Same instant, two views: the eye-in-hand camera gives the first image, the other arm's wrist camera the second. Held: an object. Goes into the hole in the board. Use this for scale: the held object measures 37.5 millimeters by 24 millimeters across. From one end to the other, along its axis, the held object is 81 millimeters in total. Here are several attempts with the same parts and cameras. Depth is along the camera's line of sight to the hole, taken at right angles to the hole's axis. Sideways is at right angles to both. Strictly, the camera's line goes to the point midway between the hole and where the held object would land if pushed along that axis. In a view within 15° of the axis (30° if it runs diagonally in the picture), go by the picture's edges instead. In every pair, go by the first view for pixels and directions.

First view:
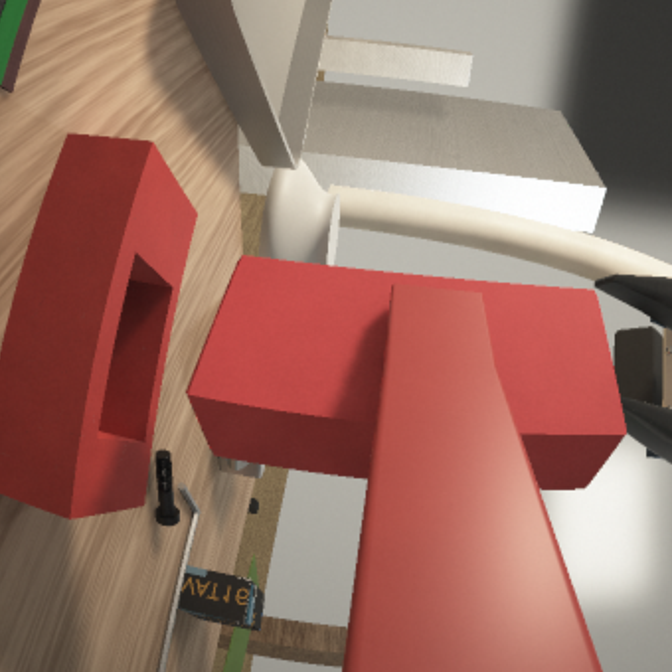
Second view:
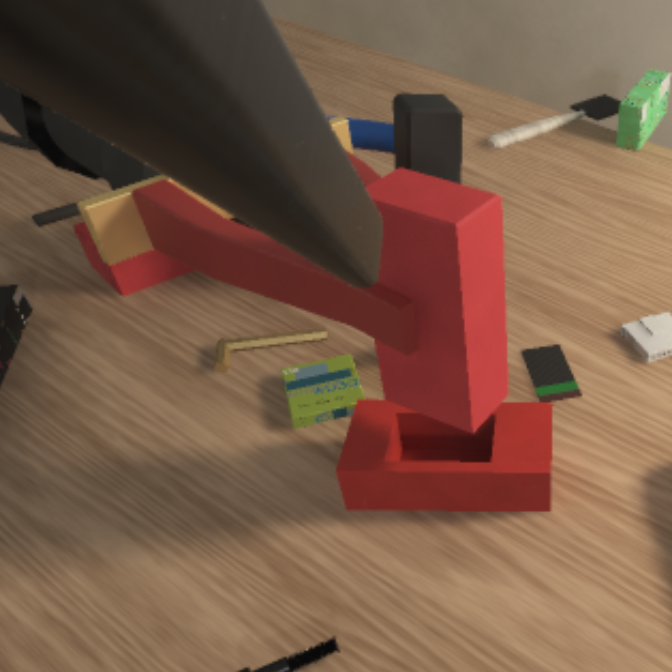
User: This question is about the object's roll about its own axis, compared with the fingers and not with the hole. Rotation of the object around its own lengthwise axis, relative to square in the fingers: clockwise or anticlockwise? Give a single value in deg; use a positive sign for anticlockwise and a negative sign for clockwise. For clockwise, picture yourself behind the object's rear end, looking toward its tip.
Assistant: 13

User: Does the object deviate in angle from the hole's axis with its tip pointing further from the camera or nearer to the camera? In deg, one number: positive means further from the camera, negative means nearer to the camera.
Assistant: 2

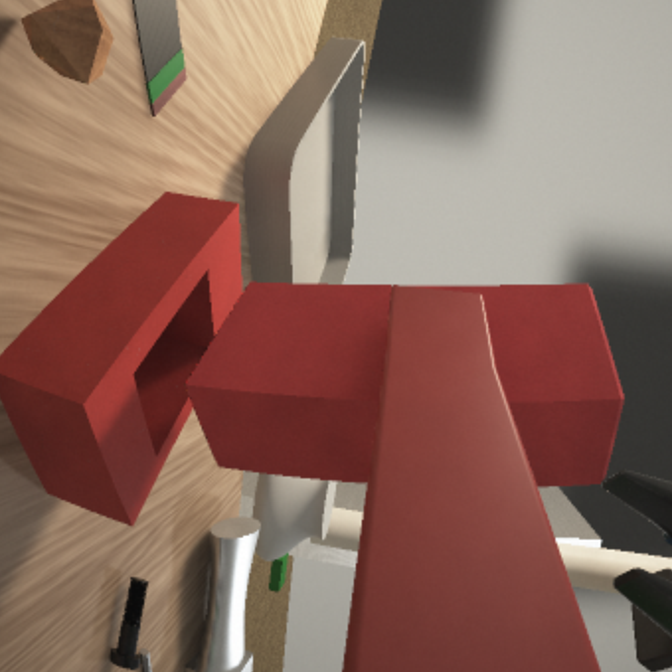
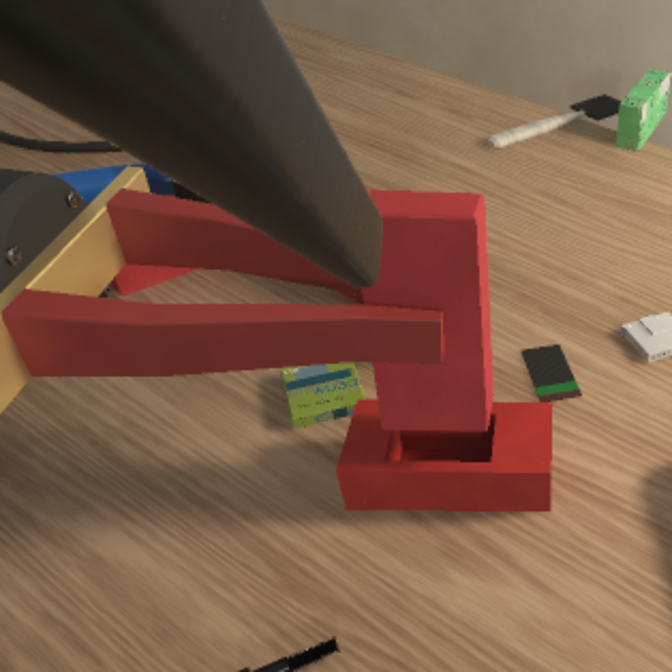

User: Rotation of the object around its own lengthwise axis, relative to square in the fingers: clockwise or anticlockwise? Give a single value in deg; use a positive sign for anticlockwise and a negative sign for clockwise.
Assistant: 0

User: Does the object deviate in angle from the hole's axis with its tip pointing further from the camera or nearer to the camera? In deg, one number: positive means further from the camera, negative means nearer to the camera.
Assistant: 8

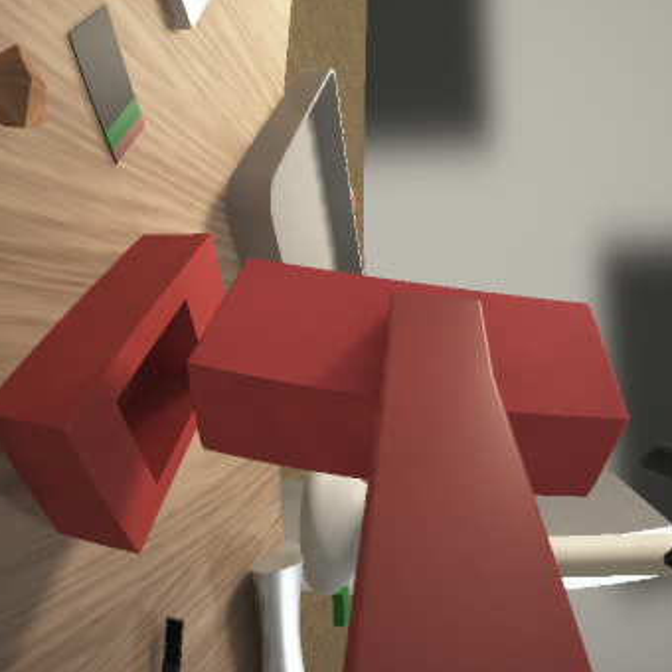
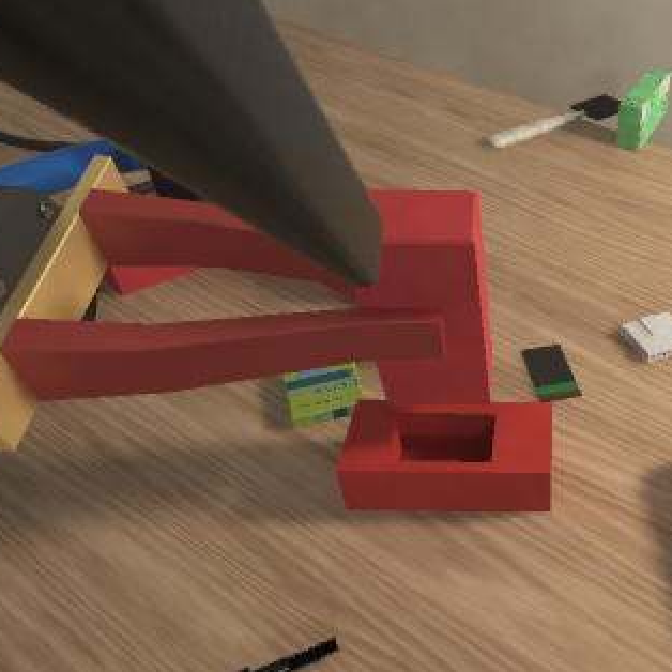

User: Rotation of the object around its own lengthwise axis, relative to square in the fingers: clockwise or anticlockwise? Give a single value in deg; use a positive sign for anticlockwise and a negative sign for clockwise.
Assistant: 0

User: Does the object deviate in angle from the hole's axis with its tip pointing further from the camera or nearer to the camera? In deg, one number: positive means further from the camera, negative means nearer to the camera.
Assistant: -7

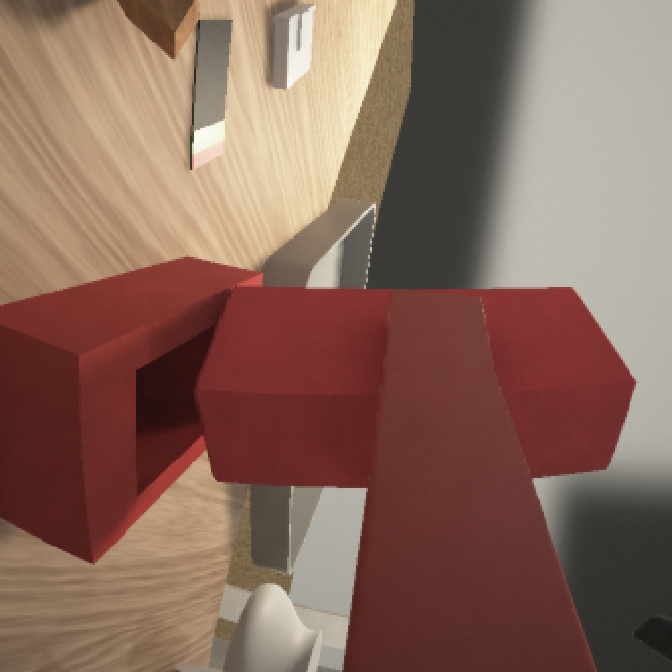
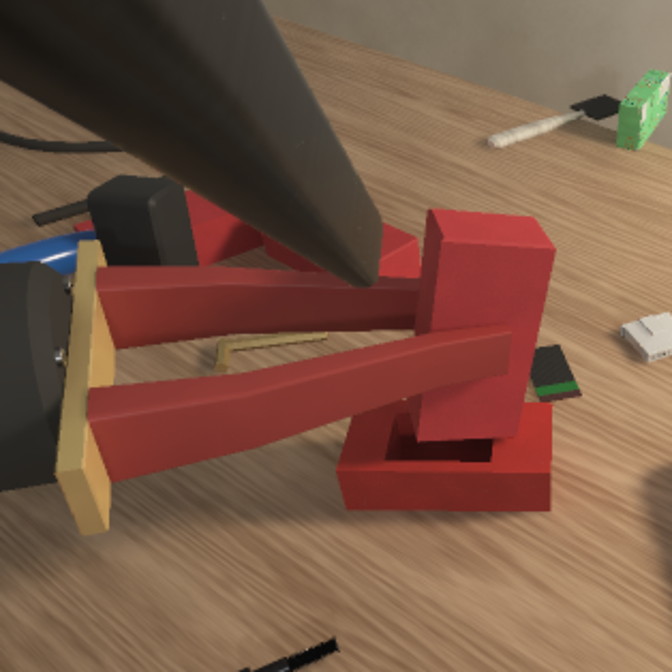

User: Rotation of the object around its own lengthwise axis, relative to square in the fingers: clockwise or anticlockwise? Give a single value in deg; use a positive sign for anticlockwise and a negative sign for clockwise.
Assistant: -5

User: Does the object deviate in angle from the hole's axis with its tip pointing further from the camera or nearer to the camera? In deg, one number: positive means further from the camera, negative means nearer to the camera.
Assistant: -6

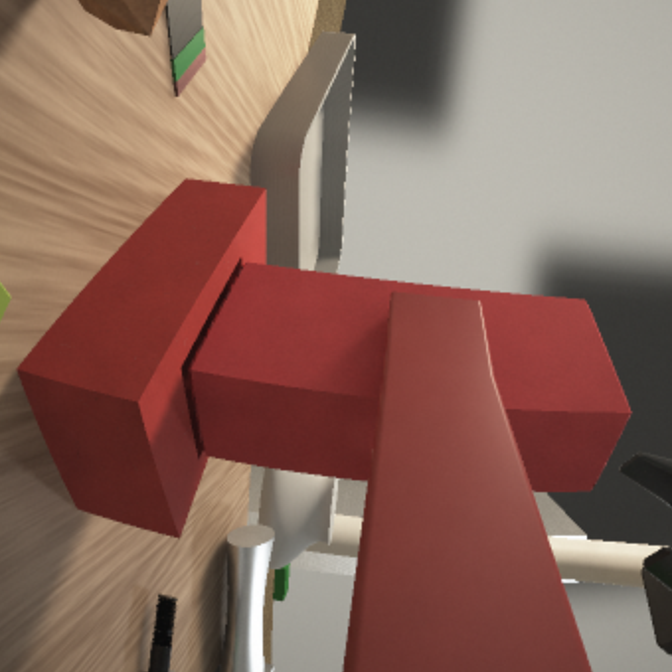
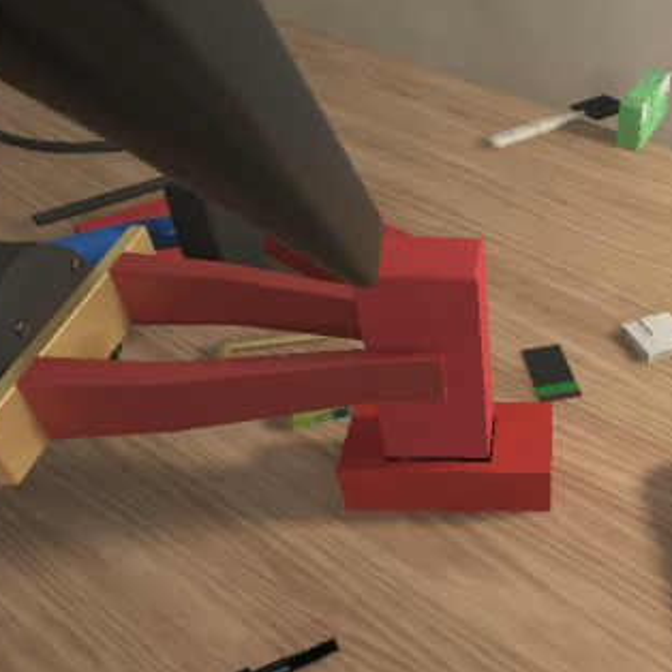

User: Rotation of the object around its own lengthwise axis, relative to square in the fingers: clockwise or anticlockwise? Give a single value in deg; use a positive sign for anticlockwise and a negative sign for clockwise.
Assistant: 0

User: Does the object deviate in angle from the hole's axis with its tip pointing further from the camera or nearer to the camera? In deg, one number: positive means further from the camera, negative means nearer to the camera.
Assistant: 0
